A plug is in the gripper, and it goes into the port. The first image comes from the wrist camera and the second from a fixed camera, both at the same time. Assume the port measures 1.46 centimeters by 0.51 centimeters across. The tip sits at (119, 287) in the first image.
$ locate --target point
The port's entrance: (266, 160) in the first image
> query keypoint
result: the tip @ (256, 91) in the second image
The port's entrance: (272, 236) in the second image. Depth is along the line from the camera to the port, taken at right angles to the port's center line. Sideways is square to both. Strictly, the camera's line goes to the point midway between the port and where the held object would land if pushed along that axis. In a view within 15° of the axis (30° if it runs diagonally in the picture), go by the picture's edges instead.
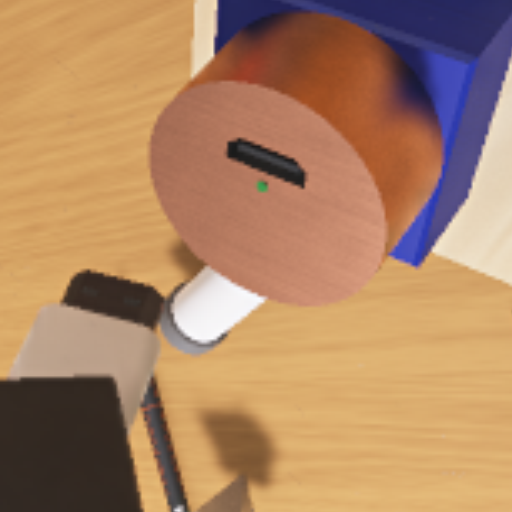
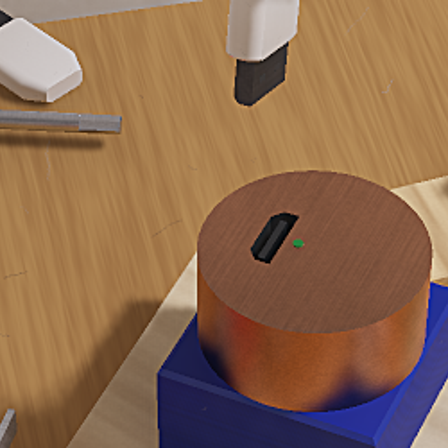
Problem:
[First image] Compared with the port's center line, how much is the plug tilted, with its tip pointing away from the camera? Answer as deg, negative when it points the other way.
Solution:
10
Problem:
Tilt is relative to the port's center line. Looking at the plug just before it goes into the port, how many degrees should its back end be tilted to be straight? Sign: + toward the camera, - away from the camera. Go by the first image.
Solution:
-10°
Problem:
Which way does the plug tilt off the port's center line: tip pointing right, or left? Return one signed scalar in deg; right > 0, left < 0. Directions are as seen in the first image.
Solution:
-14
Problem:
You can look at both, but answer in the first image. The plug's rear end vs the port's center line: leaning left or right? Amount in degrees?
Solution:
14° right
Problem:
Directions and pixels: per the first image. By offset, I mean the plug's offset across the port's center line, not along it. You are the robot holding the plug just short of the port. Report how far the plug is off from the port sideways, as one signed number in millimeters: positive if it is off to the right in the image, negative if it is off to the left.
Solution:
-4 mm
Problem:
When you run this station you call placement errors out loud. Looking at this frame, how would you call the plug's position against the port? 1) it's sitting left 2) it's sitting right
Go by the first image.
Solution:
1
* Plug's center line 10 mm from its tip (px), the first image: (98, 335)
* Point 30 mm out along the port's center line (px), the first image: (167, 275)
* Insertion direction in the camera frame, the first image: [0.58, -0.68, 0.46]
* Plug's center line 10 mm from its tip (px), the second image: (261, 39)
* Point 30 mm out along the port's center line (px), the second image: (275, 115)
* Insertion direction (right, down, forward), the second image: [0.01, 0.65, 0.76]
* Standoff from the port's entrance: 38 mm
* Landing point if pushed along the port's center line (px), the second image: (254, 245)
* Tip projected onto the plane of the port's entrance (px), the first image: (247, 142)
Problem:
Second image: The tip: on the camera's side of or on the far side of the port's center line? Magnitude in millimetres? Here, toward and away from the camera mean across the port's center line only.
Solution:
2 mm to the camera's side
